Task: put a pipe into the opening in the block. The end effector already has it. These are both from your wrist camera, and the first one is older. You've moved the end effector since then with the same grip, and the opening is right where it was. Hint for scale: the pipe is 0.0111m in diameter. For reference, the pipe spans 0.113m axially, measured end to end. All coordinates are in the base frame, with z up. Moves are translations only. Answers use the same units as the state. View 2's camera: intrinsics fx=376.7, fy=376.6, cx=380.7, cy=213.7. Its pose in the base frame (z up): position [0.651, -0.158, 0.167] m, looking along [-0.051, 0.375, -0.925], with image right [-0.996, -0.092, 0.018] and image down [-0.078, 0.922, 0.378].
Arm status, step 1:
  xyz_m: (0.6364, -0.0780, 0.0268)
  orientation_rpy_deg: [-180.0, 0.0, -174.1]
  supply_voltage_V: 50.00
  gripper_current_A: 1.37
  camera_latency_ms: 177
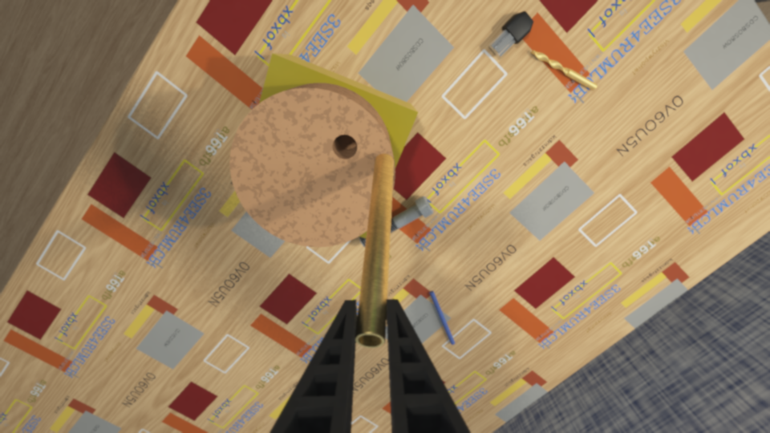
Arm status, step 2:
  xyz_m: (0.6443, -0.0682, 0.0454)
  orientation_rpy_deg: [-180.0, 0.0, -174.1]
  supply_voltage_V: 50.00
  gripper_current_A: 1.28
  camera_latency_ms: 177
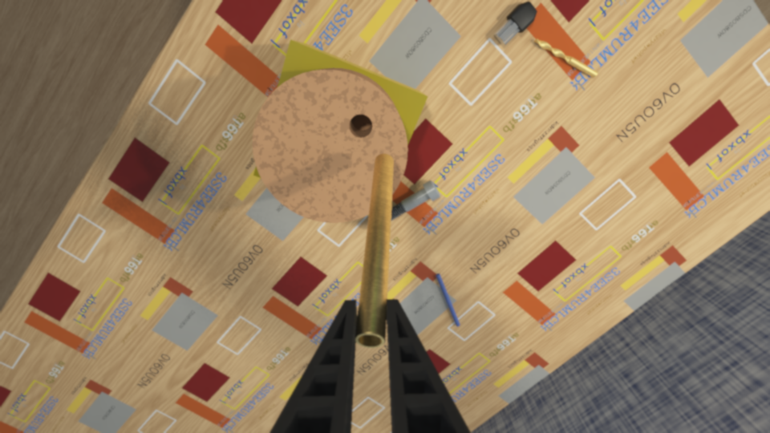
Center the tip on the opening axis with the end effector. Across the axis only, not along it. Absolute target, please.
(0.6598, -0.0838, 0.0454)

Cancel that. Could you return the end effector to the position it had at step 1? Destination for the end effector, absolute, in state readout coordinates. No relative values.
(0.6364, -0.0780, 0.0268)

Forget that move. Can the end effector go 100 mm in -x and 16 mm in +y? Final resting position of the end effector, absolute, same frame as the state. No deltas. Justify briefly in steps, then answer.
Now at (0.6443, -0.0682, 0.0454)
Move by (-0.1000, 0.0160, 0.0000)
x: 0.6443 - 0.1000 = 0.5443
y: -0.0682 + 0.0160 = -0.0522
z: 0.0454 + 0.0000 = 0.0454
=> (0.5443, -0.0522, 0.0454)
